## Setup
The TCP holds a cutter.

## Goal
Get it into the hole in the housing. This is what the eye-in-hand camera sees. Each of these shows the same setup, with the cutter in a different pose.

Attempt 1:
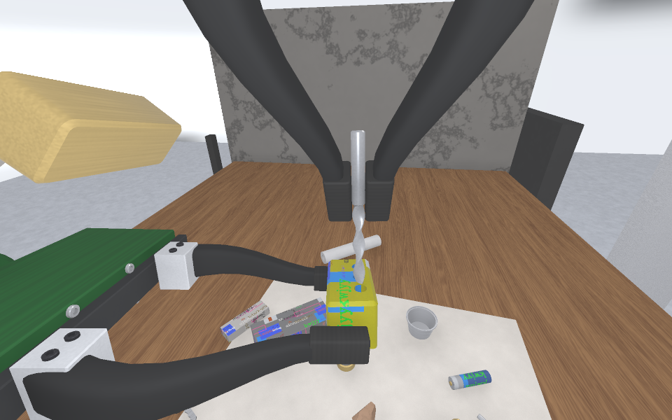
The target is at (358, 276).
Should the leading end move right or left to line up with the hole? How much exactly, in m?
0.000 m

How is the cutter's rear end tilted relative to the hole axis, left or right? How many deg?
0 deg

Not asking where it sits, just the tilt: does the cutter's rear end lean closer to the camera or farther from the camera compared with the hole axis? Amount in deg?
0 deg
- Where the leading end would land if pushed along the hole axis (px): (359, 283)

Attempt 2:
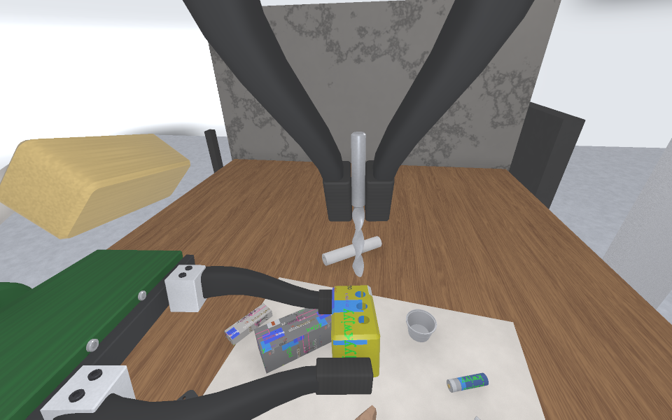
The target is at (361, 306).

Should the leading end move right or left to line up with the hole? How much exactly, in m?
0.002 m right

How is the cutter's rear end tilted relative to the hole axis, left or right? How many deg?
1 deg right

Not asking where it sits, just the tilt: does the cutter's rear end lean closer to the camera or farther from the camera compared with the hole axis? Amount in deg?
9 deg closer
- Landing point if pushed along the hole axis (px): (358, 306)

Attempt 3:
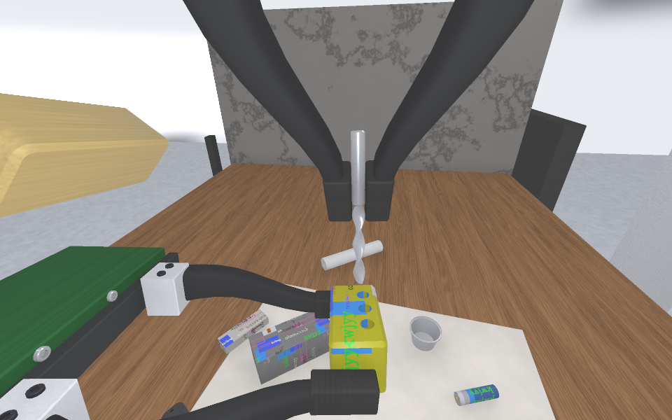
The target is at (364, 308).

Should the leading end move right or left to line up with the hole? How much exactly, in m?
0.003 m right

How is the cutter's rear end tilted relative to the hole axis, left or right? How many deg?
0 deg

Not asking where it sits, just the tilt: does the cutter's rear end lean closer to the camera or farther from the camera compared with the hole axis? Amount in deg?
0 deg
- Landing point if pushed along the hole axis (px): (359, 294)

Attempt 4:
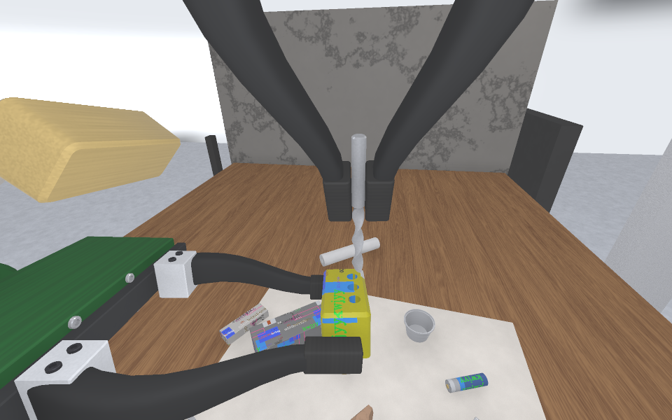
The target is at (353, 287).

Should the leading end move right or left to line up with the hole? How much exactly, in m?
0.002 m left

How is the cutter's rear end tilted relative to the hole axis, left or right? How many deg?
1 deg right

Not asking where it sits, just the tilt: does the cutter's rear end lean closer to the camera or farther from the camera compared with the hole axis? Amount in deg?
16 deg closer
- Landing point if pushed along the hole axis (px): (357, 284)

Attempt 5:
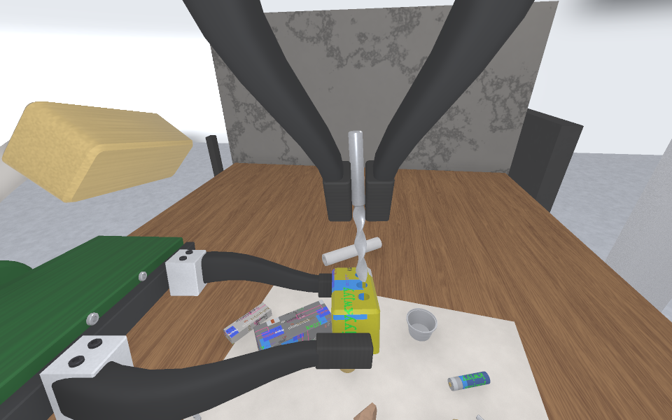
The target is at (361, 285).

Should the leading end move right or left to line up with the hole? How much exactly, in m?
0.000 m

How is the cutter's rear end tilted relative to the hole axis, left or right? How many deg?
2 deg left

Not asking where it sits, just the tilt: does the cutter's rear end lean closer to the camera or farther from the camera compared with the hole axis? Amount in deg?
3 deg closer
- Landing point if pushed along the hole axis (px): (362, 295)

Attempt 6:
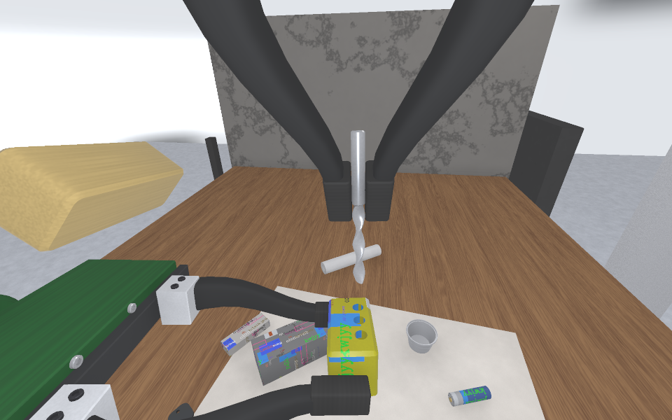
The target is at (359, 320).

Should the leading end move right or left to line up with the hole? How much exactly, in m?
0.000 m

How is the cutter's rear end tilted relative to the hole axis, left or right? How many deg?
0 deg

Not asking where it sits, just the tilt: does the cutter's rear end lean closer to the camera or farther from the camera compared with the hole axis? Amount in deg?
0 deg
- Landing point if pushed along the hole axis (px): (359, 320)
